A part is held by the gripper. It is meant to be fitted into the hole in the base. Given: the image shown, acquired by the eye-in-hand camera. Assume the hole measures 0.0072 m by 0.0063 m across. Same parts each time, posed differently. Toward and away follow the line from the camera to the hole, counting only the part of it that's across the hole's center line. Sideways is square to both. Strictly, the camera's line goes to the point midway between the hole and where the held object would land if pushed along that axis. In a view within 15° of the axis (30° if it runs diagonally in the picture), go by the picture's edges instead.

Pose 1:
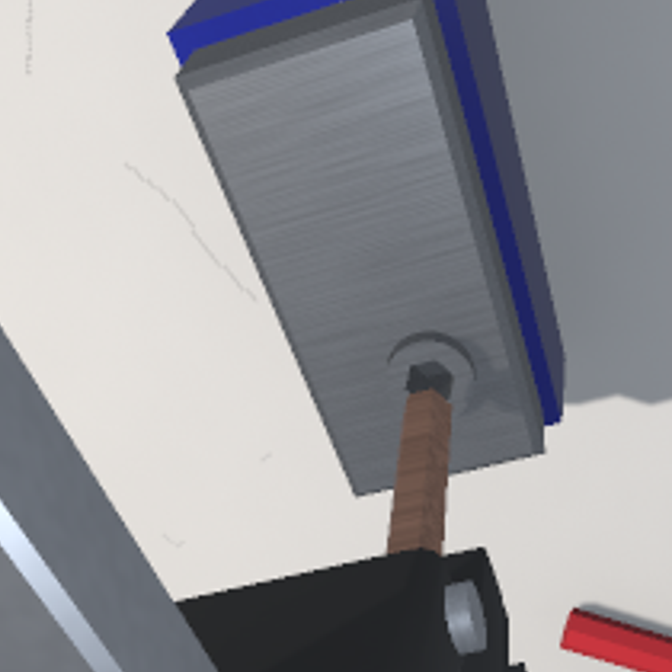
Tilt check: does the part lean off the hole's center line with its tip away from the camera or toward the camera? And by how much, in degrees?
0.0 deg
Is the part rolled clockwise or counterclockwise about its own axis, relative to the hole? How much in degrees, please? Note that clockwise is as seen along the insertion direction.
0.0 deg
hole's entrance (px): (430, 383)
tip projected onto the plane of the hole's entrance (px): (430, 383)

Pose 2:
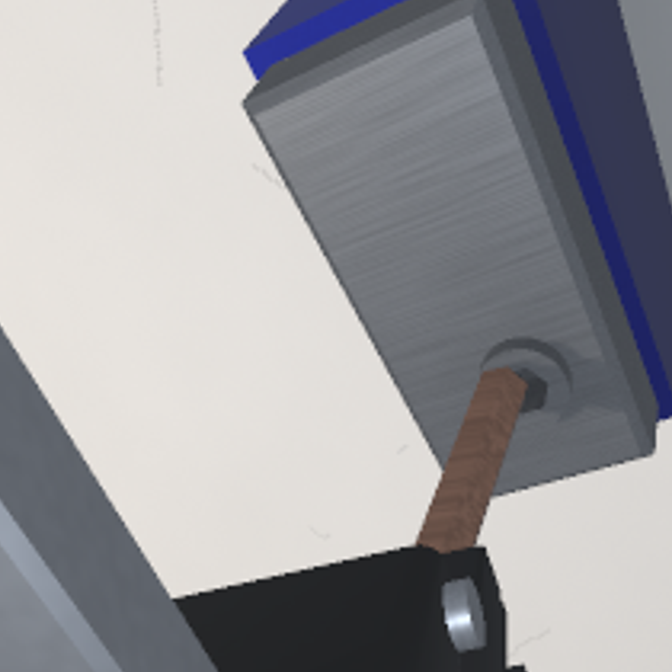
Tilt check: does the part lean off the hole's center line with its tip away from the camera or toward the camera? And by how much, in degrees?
1.1 deg toward
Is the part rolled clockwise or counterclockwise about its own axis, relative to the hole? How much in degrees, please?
4.6 deg clockwise
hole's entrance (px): (522, 391)
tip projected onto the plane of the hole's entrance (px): (504, 382)

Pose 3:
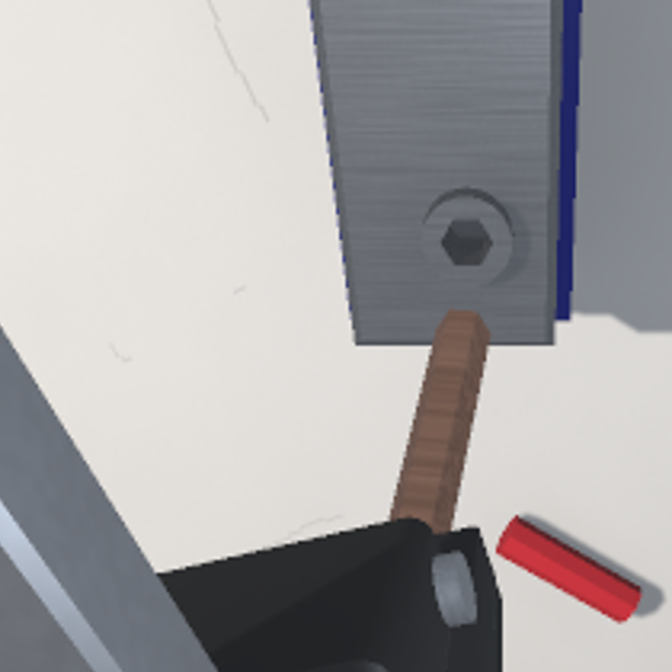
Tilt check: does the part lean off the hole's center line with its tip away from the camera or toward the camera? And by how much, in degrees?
7.7 deg toward
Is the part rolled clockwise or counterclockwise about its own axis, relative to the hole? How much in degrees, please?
2.5 deg clockwise
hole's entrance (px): (466, 243)
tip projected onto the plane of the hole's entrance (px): (472, 256)

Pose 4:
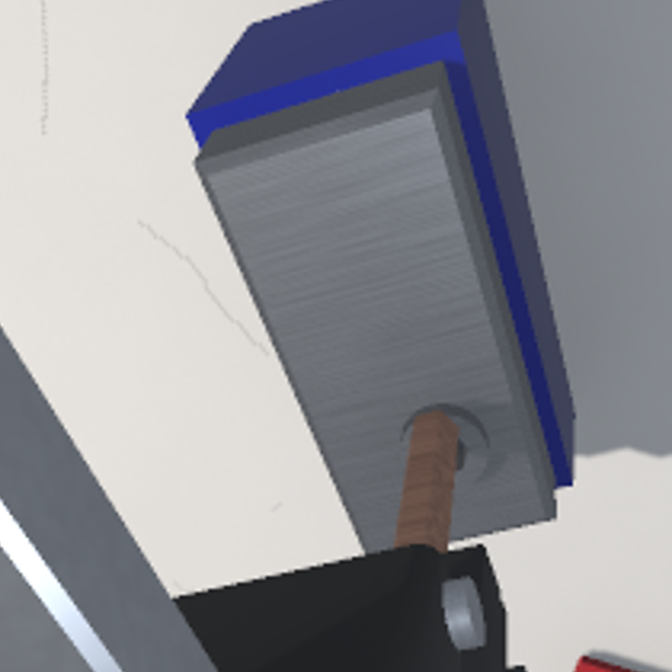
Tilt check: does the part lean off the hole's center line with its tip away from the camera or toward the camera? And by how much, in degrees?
2.5 deg away
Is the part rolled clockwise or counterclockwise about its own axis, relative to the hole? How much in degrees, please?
0.0 deg
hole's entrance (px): (443, 454)
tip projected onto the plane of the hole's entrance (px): (435, 426)

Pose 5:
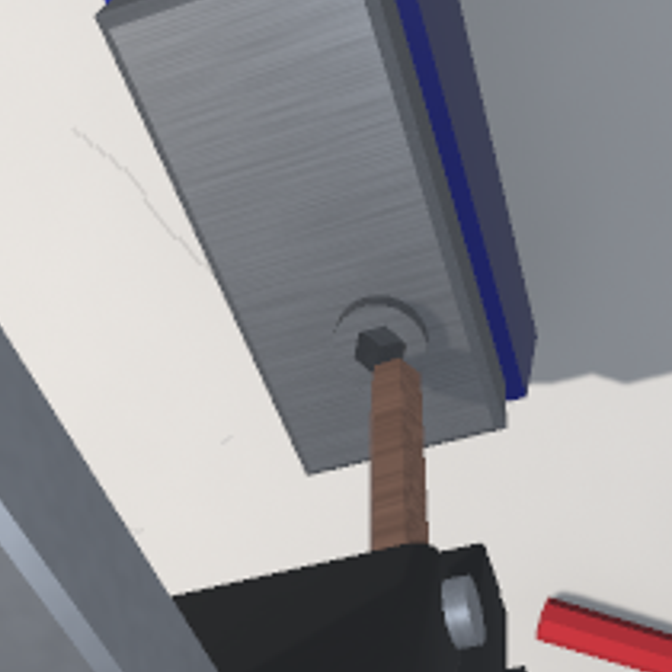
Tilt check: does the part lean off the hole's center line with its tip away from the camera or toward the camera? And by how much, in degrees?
3.3 deg toward
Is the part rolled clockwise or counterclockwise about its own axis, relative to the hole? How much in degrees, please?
1.4 deg counterclockwise
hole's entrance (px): (380, 351)
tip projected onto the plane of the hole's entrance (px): (396, 371)

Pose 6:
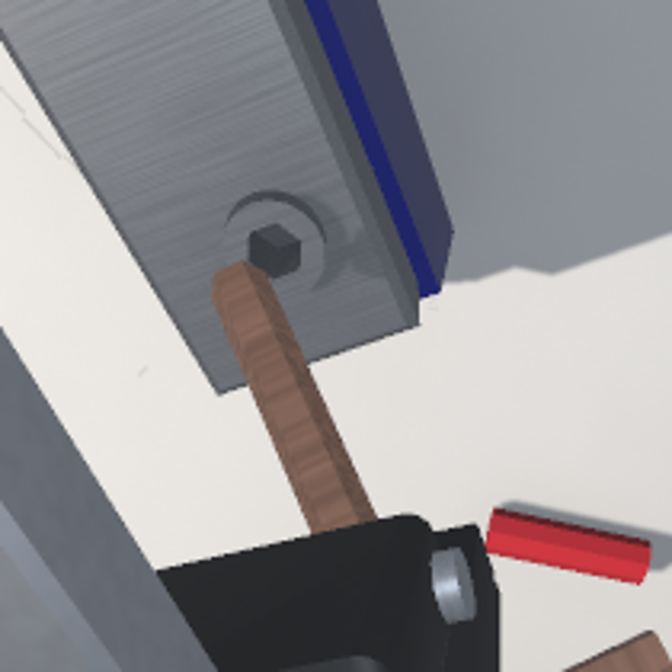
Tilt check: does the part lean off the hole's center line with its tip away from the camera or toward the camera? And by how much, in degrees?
10.8 deg toward
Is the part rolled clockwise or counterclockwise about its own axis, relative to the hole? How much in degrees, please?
3.1 deg clockwise
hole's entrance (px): (274, 251)
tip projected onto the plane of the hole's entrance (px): (244, 241)

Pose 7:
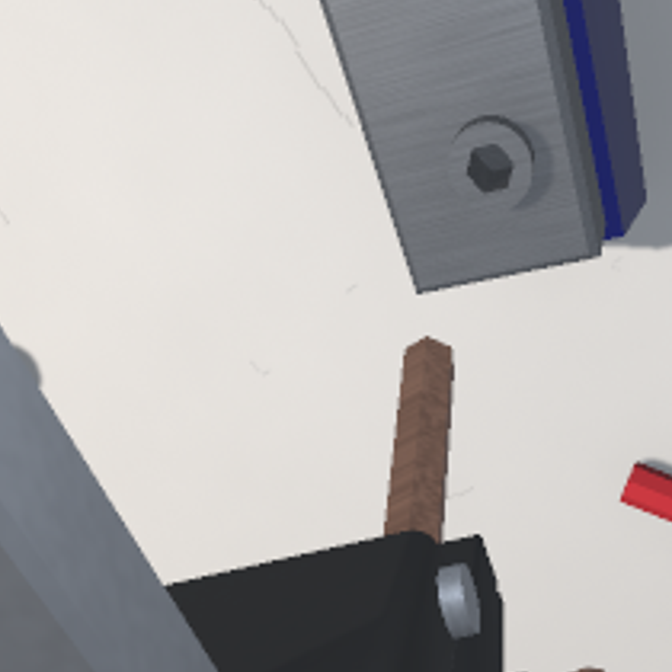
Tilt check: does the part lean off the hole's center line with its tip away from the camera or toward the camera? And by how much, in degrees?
3.5 deg toward
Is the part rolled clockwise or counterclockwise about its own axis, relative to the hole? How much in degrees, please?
17.4 deg counterclockwise
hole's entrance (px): (490, 168)
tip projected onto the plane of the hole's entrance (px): (472, 237)

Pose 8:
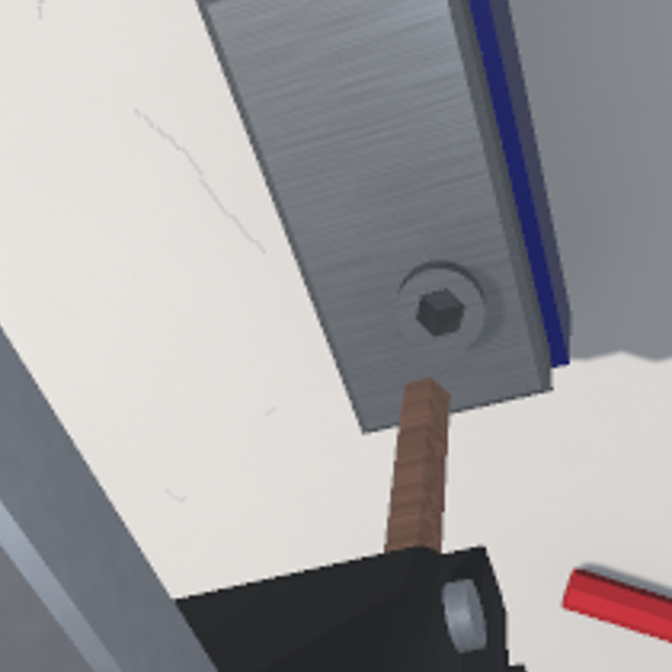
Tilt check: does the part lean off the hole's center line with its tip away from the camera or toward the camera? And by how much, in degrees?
2.1 deg toward
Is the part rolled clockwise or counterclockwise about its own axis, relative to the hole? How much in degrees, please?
0.8 deg counterclockwise
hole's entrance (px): (440, 313)
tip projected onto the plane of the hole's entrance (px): (431, 347)
